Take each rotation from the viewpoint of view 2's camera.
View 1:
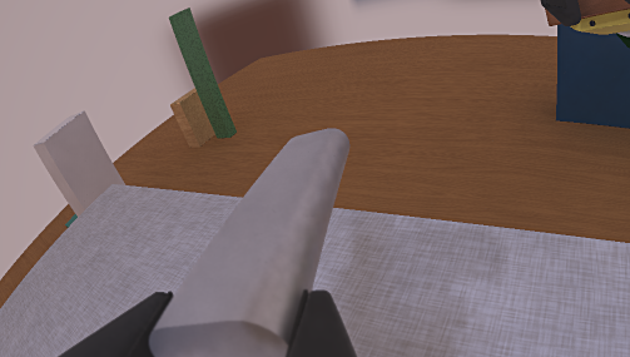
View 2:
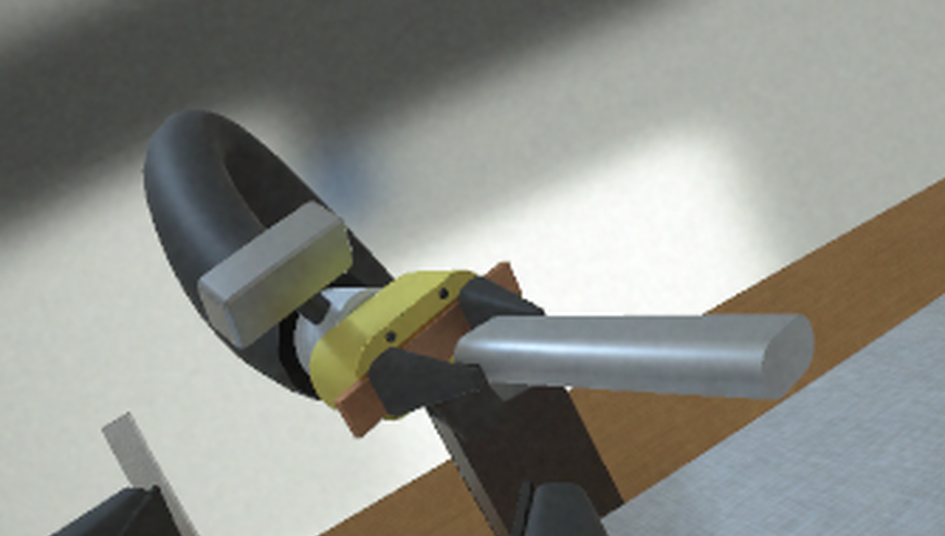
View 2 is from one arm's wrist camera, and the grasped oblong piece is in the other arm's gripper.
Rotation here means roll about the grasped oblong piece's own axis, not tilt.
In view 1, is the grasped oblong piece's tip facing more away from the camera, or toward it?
away

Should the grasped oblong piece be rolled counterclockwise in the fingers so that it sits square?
yes
